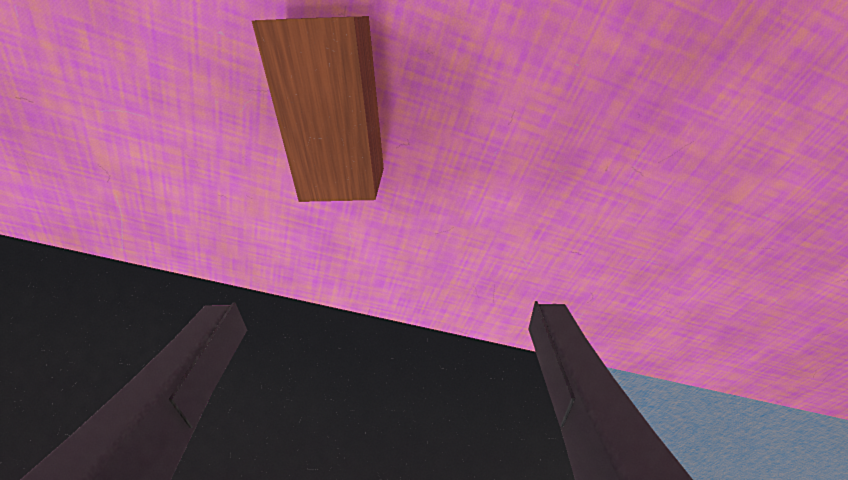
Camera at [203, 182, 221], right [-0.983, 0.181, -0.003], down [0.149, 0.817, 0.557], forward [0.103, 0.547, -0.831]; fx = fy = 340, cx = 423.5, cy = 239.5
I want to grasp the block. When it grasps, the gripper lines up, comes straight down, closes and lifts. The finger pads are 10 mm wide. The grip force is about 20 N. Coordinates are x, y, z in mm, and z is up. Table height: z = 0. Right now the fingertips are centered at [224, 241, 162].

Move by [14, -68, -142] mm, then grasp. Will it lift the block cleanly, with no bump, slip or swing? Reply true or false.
false
